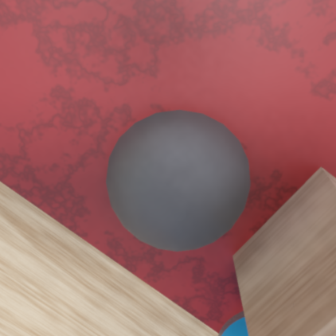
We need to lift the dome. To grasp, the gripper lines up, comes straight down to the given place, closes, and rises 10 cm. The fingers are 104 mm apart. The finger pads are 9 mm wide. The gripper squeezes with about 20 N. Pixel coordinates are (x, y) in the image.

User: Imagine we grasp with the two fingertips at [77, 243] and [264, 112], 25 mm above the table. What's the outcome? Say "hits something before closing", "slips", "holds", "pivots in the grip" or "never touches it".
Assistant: slips
